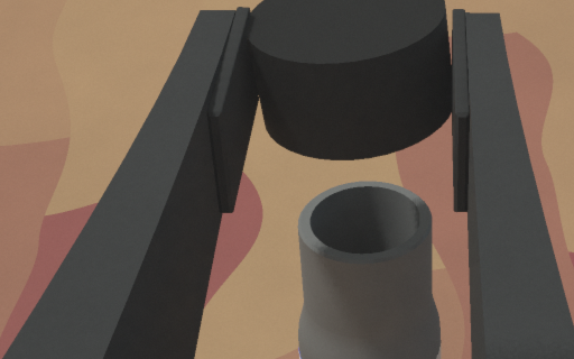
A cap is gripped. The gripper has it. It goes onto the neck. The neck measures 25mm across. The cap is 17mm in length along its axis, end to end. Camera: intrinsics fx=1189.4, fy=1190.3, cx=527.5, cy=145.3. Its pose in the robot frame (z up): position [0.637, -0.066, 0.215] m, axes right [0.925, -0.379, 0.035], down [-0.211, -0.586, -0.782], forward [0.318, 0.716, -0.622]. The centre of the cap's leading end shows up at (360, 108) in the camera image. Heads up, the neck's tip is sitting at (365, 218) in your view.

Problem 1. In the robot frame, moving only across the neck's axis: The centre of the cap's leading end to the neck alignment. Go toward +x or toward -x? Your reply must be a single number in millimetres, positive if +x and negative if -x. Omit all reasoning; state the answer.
3
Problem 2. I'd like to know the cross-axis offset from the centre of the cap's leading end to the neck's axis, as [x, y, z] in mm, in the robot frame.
[2.6, 9.3, -0.7]
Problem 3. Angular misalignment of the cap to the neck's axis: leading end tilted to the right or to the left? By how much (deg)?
right, 5°
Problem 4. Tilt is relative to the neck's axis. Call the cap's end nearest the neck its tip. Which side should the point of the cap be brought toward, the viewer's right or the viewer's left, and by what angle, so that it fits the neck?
The viewer's left, 5°
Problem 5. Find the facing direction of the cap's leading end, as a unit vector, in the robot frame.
[0.05, -0.11, -0.99]
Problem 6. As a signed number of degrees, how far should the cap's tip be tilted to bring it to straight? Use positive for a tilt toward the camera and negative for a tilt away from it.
-2°
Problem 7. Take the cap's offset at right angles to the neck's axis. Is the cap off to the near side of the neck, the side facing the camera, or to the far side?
near
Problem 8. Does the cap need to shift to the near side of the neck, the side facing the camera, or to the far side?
far
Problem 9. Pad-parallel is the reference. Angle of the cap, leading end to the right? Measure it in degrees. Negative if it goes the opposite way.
6
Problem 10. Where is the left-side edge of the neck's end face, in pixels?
(300, 221)
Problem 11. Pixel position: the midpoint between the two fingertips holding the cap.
(354, 54)
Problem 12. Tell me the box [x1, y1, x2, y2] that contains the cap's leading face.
[264, 61, 454, 161]
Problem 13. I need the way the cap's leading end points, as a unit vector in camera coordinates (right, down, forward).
[0.05, 0.83, 0.55]
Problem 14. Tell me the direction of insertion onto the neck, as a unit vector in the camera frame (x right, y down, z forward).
[-0.05, 0.82, 0.56]
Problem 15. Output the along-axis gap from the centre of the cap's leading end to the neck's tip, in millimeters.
31 mm
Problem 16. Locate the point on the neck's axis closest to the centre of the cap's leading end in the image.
(359, 77)
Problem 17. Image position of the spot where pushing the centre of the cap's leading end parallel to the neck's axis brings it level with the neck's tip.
(366, 251)
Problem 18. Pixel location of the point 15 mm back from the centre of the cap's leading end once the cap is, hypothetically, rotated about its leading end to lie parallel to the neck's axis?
(357, 28)
